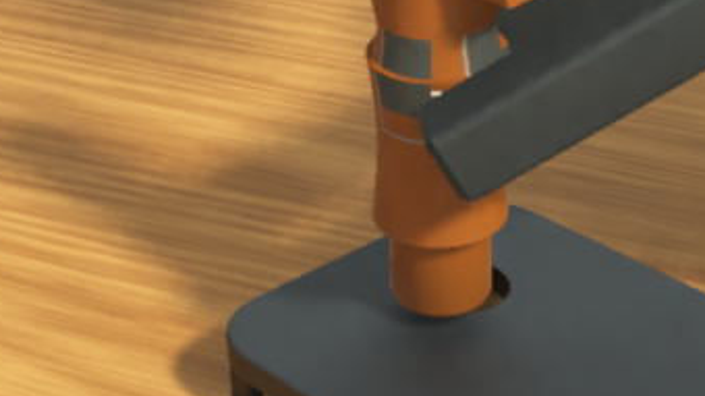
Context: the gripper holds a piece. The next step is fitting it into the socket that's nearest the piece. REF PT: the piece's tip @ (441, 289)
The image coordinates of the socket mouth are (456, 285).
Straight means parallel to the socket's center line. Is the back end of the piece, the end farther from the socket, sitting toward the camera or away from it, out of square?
Toward the camera

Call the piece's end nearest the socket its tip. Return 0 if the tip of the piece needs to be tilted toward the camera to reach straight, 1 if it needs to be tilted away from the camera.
0

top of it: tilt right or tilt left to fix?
right

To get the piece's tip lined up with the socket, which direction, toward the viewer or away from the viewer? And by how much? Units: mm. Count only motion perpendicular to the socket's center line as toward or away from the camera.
away, 7 mm

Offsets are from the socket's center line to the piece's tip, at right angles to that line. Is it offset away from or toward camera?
Toward

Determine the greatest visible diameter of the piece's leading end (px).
94 px

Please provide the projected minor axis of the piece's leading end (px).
53 px

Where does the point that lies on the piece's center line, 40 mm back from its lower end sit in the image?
(436, 59)

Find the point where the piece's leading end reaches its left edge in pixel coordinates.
(393, 289)

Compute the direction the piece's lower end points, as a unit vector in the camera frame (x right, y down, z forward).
[0.08, 0.84, 0.53]

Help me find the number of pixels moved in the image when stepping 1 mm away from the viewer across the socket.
3.3

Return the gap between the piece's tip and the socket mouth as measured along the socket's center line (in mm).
4 mm

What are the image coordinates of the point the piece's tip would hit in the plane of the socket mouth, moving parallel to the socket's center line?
(440, 309)

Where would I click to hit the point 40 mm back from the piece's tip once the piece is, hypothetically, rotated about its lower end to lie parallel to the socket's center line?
(445, 53)

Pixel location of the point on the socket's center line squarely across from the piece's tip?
(457, 265)

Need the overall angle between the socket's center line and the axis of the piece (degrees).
3 deg
